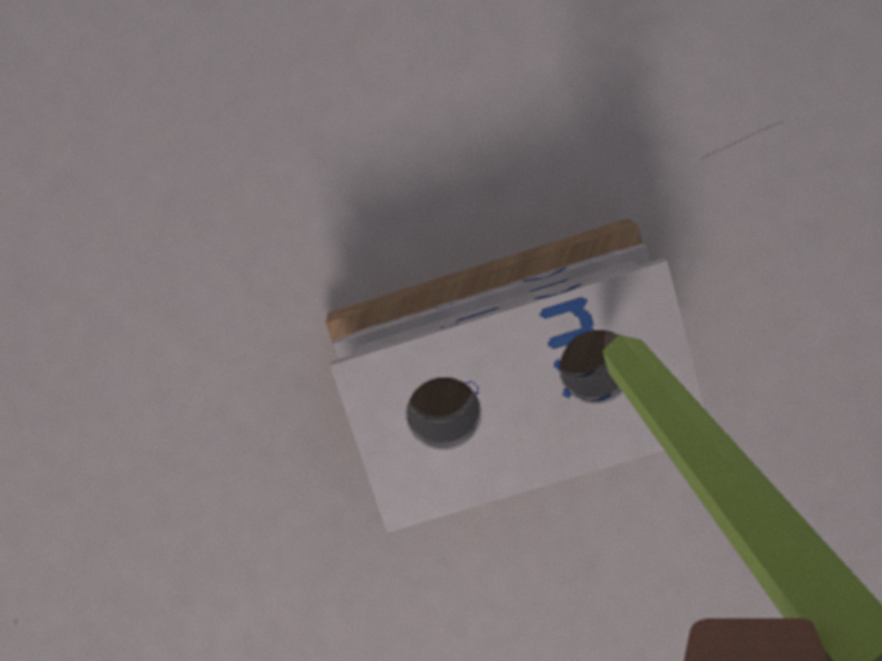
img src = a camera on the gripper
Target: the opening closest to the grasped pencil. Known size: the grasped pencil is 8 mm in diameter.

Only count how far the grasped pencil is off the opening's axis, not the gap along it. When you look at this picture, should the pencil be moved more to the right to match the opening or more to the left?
left
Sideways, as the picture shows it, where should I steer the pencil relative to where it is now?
Further left
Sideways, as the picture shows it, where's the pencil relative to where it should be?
Too far right
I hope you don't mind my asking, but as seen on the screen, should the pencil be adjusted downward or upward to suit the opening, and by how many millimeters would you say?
Downward, 6.7 mm
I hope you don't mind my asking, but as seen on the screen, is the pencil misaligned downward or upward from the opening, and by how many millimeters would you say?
Upward, 6.7 mm
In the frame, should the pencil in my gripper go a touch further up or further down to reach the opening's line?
down
